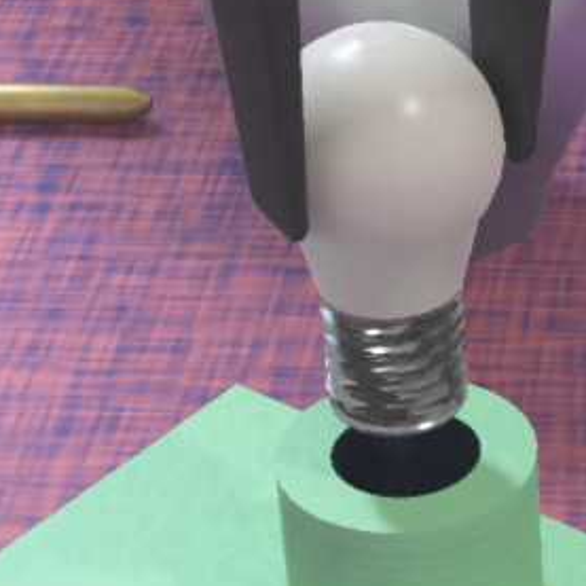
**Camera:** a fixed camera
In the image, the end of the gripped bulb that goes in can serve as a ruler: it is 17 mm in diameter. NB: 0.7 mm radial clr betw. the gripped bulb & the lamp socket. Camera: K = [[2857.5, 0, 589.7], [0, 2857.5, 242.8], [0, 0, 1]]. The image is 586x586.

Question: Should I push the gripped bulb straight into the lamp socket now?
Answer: Yes. It's lined up and straight, so push it straight in.
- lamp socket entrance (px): (405, 452)
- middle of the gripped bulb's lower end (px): (398, 399)
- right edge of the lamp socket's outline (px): (481, 446)
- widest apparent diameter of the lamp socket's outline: 151 px
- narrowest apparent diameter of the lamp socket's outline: 89 px
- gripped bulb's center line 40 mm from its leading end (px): (378, 105)
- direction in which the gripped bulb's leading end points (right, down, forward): [0.02, 0.85, 0.53]
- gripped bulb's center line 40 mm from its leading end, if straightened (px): (377, 106)
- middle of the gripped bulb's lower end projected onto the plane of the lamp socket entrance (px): (402, 453)
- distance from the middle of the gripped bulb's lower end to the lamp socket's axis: 0.5 mm
